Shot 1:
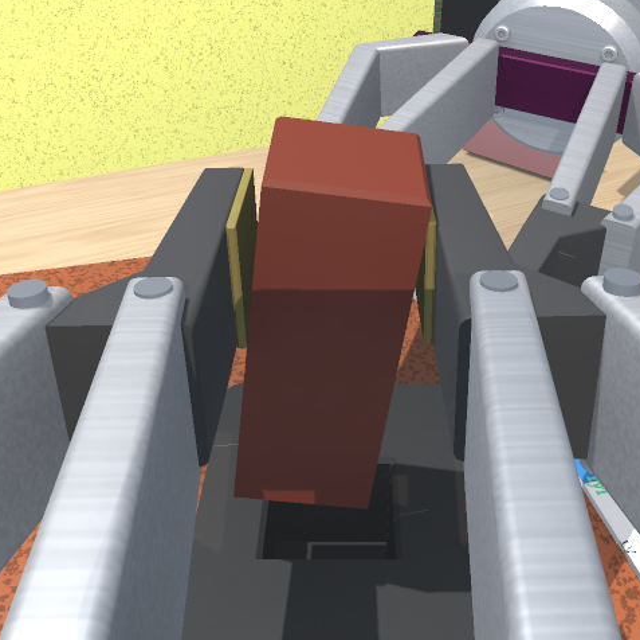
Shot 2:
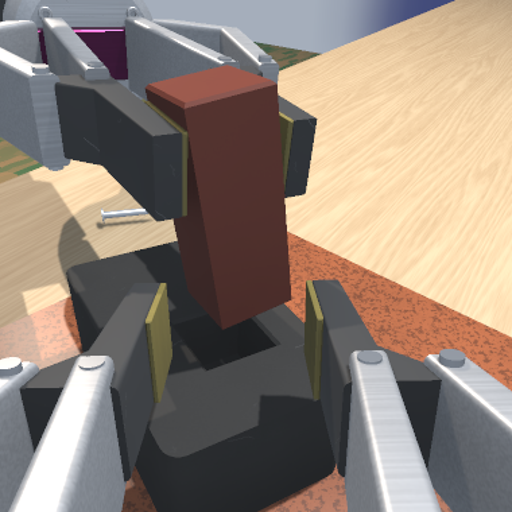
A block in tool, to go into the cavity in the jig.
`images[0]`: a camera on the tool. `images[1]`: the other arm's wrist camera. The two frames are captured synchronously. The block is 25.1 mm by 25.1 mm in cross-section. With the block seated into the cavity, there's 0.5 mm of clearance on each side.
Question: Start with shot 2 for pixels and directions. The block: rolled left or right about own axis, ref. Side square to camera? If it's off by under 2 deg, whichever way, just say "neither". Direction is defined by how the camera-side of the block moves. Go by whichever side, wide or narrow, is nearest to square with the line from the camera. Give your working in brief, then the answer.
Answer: Across its tip, its midline runs from (207, 311) to (269, 285)
Square to the camera, that would run from (203, 302) to (273, 292)
So it's rolled about 24° right
=> right

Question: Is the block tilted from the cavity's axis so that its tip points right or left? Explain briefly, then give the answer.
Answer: Tip at (239, 297)
50 mm back along its center line: (217, 148)
If it were straight, that would be at (243, 148)
The difference has a component of 25.5 px left
At about 3.7 px/mm, that's 25.5 / 3.7 = 6.9 mm
Its back end leans asin(6.9 / 50) = 8° that way, so its tip points right
=> right

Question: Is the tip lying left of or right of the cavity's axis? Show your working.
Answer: Tip at (239, 297), cavity at (224, 332)
Gap along the axis ≈ 12.9 mm
Pushed straight in, it lands at (238, 328)
Its miss has a component of 13.9 px right
Scale that way ≈ 2.93 px/mm
Offset = 13.9 / 2.93 = 4.7 mm
=> right

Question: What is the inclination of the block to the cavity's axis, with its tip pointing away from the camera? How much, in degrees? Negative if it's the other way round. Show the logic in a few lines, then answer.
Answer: If it were straight, the block would be seen about 54° from end-on
It's seen about 55° from end-on
Its back end leans 55 - 54 = 1° away from the camera, so its tip points toward the camera
=> -1

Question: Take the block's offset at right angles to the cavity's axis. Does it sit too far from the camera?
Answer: Yes.
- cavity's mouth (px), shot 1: (330, 504)
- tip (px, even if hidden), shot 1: (304, 455)
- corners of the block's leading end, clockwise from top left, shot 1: (252, 409), (361, 420), (362, 508), (238, 496)
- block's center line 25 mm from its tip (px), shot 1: (318, 359)
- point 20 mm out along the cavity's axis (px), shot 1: (331, 428)
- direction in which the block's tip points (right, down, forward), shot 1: [-0.14, 0.85, 0.50]
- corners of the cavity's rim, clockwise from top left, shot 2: (173, 322), (239, 302), (276, 343), (206, 368)
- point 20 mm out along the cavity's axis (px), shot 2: (224, 284)
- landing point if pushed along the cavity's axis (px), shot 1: (304, 503)
